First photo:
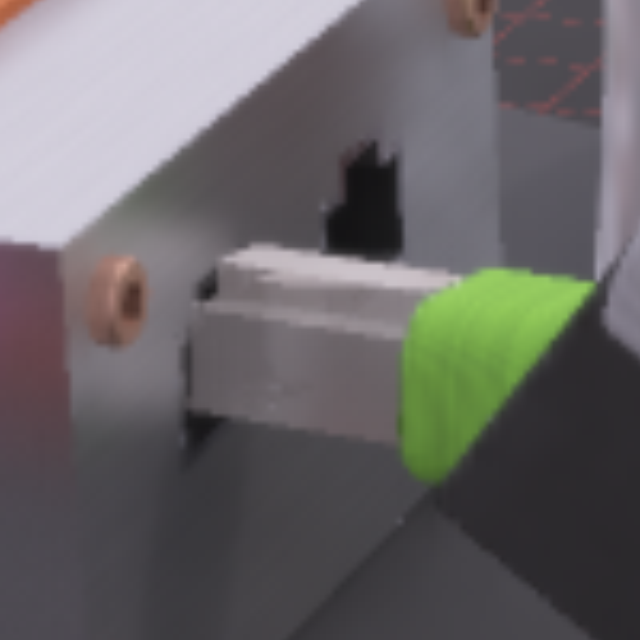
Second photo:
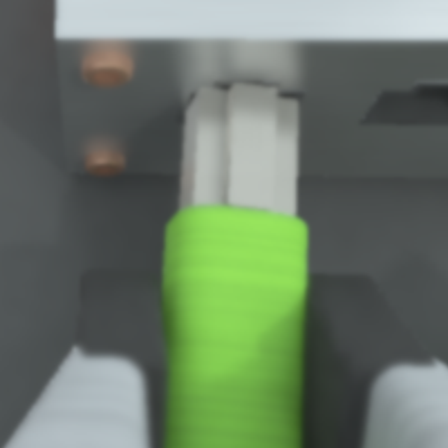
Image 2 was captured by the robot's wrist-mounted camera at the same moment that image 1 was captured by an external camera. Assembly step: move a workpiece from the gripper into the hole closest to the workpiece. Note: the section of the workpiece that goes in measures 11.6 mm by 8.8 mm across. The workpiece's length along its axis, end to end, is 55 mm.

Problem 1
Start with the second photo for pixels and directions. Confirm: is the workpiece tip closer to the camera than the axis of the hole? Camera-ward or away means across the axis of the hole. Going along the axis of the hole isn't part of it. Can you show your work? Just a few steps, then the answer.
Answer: The second photo: tip at (240, 104), hole at (238, 106)
The first photo: tip at (231, 338), hole at (225, 362)
Let g be the gap along the axis, d the offset away from the second photo's camera, and s the offset to the right in the second photo
s ≈ 0.3 mm
In the second photo it looks -0.3 mm out along the axis: 0.9 g + 0.43 d = -0.3
In the first photo it looks -1.6 mm across the axis (down is positive): 0.83 d - 0.56 s = -1.6
Solving: g = 0.5 mm, d = -1.7 mm
=> yes

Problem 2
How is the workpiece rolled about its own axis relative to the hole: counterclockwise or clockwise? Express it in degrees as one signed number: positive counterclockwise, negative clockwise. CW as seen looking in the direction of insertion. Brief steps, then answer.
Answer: Across its tip, its midline runs from (193, 98) to (288, 111)
Matched to the hole, that would run from (191, 101) to (290, 107)
So it's rolled about 9° clockwise
=> -9
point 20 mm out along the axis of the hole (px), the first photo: (523, 400)
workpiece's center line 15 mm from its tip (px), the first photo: (448, 372)
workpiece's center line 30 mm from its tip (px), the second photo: (229, 352)
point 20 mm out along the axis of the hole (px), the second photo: (242, 265)
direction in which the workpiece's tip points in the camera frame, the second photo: [0.10, -0.96, 0.26]
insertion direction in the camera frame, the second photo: [0.04, -0.96, 0.27]
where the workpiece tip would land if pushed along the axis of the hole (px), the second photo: (240, 100)
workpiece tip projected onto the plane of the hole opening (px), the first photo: (223, 337)

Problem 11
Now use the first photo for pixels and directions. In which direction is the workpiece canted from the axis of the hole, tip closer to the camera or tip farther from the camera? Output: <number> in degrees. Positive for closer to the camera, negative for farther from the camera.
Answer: -3

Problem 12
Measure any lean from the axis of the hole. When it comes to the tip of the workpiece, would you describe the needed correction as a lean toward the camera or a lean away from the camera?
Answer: Toward

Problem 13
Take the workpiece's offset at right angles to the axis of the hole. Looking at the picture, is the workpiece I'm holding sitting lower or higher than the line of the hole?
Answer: higher
